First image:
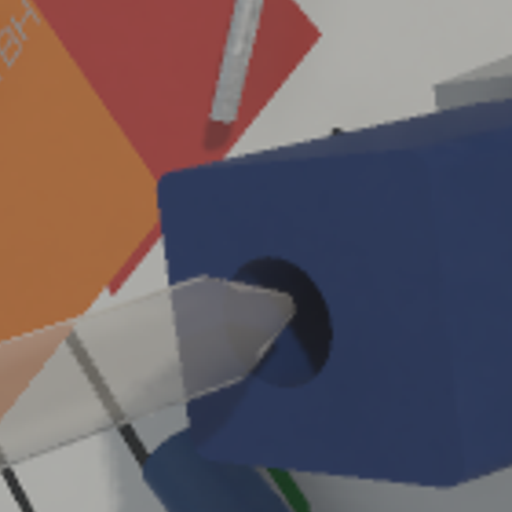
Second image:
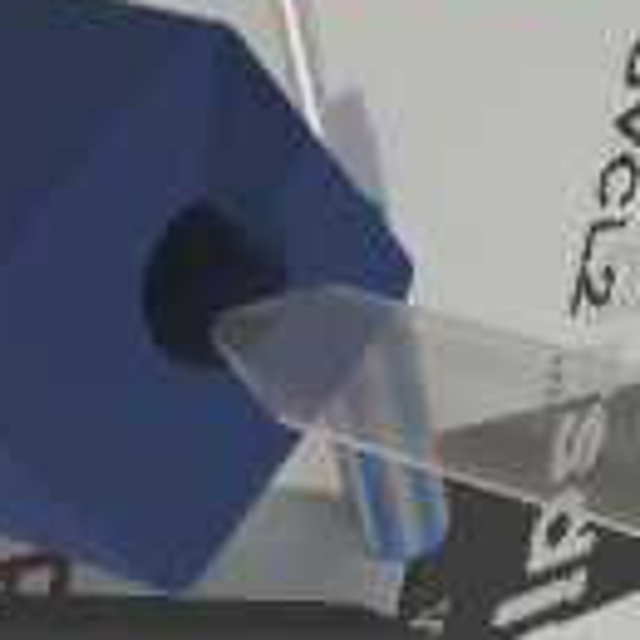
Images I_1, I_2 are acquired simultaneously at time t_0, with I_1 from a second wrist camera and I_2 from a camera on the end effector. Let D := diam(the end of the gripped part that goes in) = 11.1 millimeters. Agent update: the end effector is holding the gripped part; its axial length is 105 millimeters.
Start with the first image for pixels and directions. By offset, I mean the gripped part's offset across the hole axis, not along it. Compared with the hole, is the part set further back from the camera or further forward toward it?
Further forward
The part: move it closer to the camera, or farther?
Farther
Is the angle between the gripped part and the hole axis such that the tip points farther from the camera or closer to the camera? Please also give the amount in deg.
1 degree farther
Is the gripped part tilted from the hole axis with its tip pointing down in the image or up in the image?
up
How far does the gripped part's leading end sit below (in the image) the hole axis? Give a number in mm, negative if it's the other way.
-1.5
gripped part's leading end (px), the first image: (283, 305)
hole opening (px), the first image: (275, 322)
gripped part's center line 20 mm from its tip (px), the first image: (139, 356)
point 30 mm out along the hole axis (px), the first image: (48, 385)
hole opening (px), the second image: (218, 282)
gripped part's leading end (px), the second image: (225, 329)
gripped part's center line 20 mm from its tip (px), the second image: (414, 385)
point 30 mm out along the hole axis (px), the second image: (524, 366)
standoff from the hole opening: 1.4 mm
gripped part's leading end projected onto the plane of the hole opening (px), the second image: (211, 325)
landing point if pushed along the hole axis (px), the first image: (294, 303)
